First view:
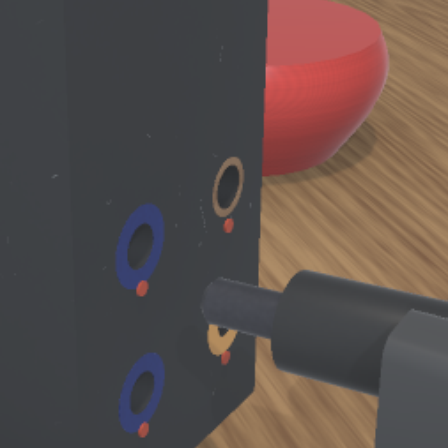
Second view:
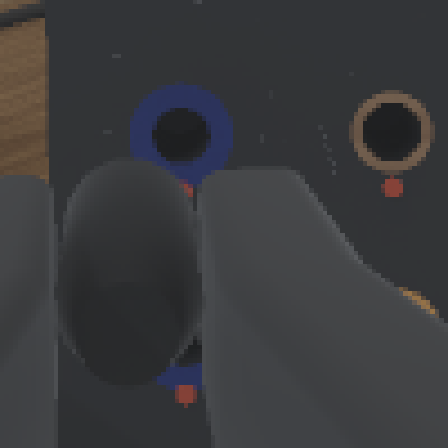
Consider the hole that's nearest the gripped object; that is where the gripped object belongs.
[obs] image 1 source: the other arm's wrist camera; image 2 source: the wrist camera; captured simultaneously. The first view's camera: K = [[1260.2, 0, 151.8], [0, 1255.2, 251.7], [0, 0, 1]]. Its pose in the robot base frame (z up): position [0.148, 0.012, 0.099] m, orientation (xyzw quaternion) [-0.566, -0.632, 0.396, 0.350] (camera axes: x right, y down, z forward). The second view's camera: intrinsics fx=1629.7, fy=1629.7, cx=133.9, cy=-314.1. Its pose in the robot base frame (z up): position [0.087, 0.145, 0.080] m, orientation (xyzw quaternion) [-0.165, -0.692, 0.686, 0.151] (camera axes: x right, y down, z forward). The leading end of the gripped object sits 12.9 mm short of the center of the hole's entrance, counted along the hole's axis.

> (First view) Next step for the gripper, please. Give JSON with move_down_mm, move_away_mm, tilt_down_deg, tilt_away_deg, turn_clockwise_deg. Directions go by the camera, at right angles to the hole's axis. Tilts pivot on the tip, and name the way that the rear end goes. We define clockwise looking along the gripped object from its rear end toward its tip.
{"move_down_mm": -3.8, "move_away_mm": 3.8, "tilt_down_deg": 2, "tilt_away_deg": 1, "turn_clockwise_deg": 0}
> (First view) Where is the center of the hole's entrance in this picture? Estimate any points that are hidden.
(140, 246)
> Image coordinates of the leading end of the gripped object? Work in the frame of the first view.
(209, 299)
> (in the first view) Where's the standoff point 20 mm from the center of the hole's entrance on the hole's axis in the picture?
(285, 286)
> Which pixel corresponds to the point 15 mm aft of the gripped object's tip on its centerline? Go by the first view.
(328, 328)
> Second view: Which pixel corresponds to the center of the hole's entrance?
(181, 135)
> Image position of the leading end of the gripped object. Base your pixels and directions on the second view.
(130, 189)
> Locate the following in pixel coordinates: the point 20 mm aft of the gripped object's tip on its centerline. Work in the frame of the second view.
(129, 255)
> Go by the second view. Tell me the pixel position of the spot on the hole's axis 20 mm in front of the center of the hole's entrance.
(186, 198)
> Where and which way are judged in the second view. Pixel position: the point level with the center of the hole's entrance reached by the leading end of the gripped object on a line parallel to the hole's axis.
(131, 149)
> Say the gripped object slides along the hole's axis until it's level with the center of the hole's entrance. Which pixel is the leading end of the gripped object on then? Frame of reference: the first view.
(116, 272)
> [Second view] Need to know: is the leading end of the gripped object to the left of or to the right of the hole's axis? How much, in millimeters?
5 mm left
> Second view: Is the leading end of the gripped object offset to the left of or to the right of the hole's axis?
Left
